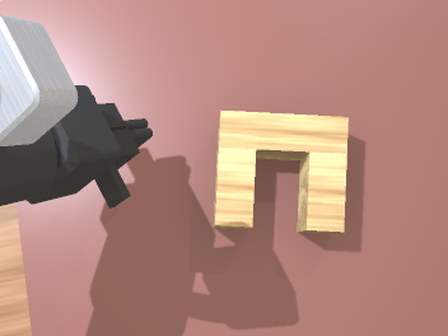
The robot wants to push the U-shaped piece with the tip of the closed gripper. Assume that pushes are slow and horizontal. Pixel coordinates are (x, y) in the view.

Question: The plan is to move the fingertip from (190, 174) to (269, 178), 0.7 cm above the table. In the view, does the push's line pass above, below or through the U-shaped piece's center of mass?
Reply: Below it

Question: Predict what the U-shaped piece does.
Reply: It slides, and turns counterclockwise by about 10° (seen from above).
